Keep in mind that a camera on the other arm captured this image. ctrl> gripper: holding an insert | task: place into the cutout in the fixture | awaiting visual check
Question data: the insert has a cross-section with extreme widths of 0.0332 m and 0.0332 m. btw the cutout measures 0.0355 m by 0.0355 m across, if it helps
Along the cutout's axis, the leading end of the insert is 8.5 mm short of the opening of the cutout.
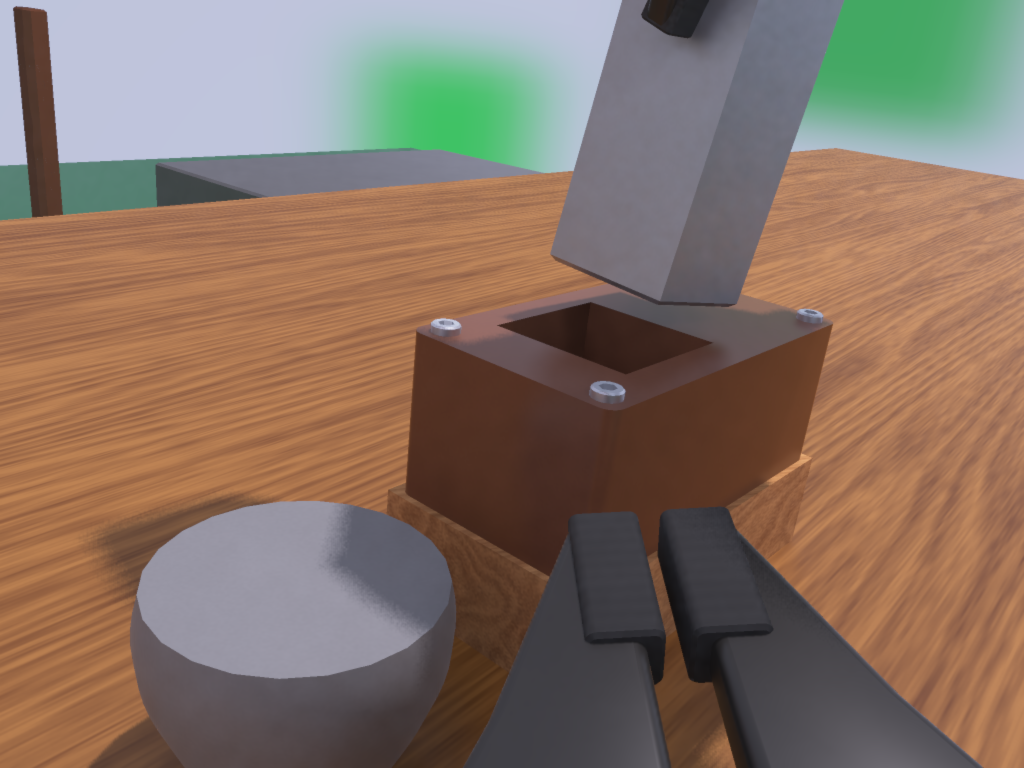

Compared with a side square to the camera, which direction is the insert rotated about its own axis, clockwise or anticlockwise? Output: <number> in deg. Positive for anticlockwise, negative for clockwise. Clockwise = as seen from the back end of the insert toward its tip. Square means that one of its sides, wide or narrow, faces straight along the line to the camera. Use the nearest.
-34

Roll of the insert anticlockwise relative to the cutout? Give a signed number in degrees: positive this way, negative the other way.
-4

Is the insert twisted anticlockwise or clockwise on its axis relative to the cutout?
clockwise
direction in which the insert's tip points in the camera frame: [-0.26, 0.92, 0.30]
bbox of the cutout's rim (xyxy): [496, 302, 713, 374]
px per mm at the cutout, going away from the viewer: 1.3
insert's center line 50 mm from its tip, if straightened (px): (678, 64)

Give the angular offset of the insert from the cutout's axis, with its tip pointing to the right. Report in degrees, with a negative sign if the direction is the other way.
-8

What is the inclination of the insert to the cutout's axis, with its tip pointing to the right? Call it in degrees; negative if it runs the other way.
-8

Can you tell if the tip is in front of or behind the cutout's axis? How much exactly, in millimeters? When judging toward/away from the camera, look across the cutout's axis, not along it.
behind, 16.7 mm

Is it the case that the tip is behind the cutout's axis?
yes
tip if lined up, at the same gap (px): (611, 298)
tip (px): (642, 284)

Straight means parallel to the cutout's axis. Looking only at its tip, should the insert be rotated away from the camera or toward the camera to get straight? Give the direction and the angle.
Away from the camera, 5°

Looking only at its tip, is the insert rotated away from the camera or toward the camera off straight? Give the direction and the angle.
Toward the camera, 5°
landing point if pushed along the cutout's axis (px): (637, 317)
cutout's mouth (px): (606, 334)
